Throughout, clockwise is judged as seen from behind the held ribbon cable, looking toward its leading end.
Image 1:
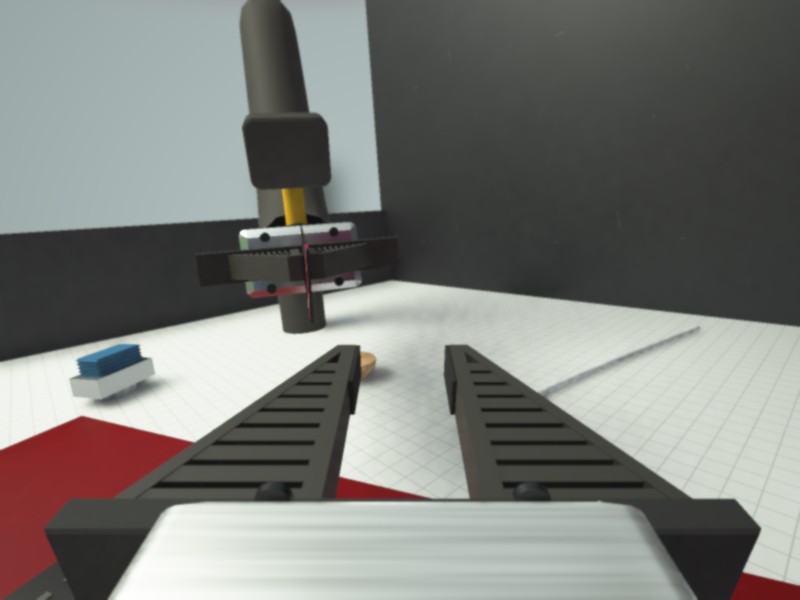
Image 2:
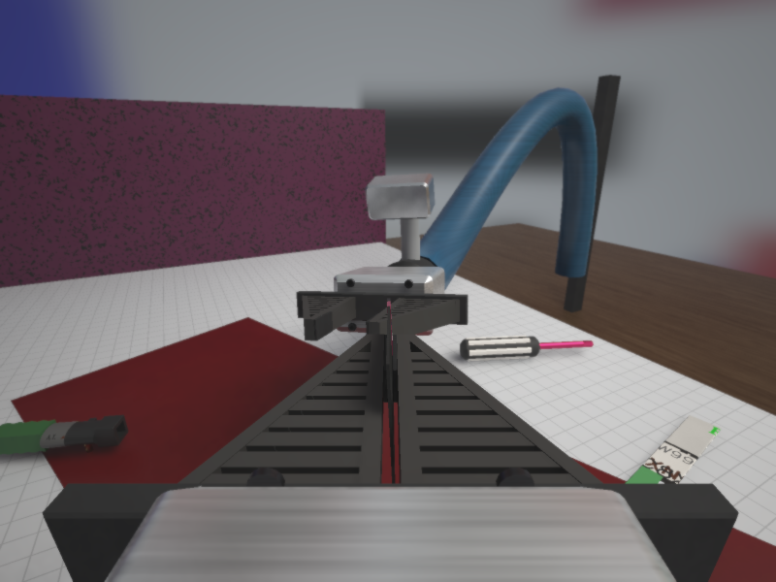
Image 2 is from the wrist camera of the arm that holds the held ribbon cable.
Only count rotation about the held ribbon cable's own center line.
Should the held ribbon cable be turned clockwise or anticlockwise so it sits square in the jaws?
Clockwise
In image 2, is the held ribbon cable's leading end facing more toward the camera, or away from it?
Away
